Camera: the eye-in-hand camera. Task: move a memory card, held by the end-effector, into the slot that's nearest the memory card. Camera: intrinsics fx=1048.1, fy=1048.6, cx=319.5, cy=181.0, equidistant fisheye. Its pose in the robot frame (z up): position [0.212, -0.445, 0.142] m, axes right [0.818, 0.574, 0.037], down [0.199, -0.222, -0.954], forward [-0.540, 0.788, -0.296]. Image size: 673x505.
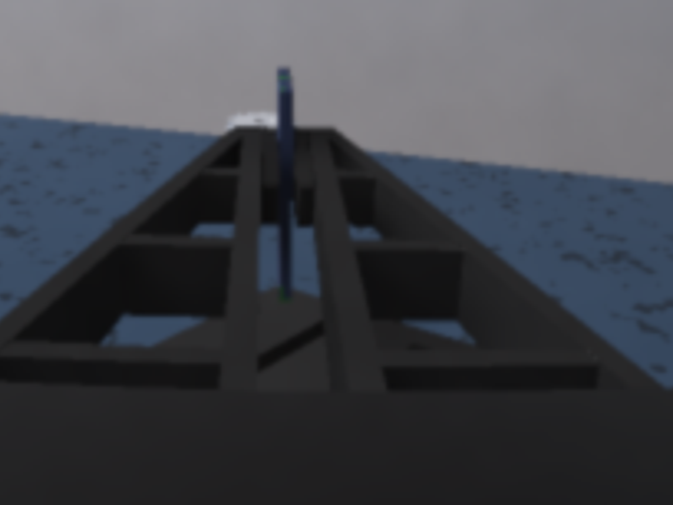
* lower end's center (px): (284, 276)
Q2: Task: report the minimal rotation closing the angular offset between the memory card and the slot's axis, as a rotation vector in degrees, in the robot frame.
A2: [2, 3, 0]
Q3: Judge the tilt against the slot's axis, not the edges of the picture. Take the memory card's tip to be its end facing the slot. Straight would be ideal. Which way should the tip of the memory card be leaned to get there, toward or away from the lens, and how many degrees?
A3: Away from the lens, 3°
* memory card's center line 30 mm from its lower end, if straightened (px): (289, 93)
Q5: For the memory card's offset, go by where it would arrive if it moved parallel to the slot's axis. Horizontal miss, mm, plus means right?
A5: -1.7 mm
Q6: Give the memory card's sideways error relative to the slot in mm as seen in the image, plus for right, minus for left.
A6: -1.7 mm
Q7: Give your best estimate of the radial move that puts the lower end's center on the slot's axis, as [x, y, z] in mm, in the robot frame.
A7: [4.2, -2.9, 0.0]
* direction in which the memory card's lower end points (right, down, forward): [-0.01, 0.97, 0.25]
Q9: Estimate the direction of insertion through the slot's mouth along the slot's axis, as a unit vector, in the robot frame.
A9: [0.00, 0.00, -1.00]
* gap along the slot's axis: 9.9 mm
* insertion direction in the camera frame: [-0.04, 0.95, 0.30]
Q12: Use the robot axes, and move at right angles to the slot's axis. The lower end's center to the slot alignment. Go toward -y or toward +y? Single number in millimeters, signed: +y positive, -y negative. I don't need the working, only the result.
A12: -2.9
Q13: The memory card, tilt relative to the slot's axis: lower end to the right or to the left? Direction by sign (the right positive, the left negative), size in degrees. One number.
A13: 1
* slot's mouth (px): (292, 344)
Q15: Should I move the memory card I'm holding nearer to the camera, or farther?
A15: I should move it nearer.
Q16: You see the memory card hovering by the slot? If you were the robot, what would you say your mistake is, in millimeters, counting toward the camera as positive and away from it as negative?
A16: -4.8 mm
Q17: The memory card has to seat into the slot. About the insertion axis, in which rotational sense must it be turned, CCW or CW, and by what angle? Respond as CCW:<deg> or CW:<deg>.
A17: CW:38
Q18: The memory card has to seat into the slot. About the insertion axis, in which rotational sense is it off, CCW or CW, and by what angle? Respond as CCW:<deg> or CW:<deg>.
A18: CCW:38
